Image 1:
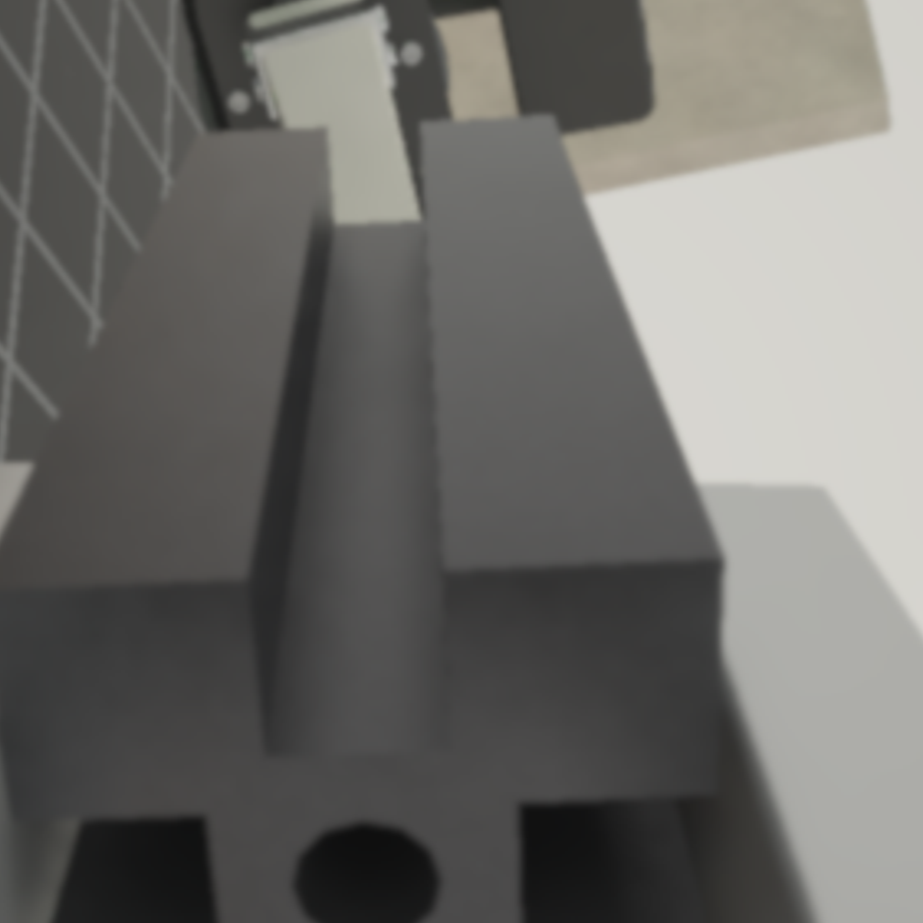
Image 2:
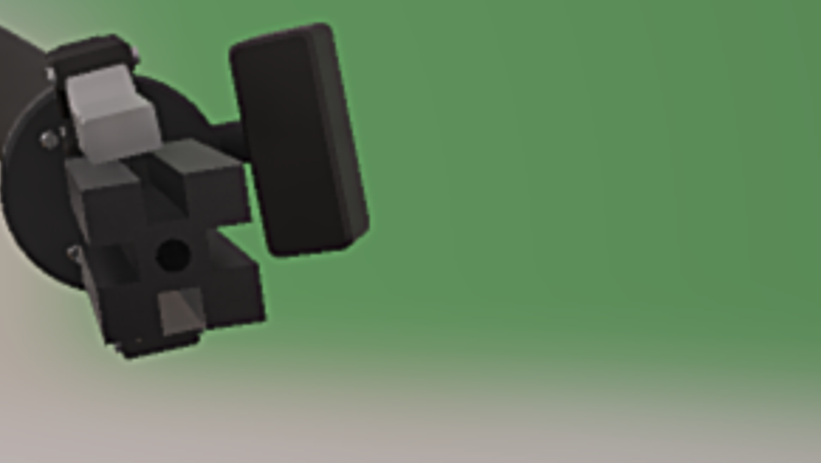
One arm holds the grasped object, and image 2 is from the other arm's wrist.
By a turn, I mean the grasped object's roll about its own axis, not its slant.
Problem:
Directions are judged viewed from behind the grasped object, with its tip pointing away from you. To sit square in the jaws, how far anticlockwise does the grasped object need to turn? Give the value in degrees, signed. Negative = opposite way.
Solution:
-5
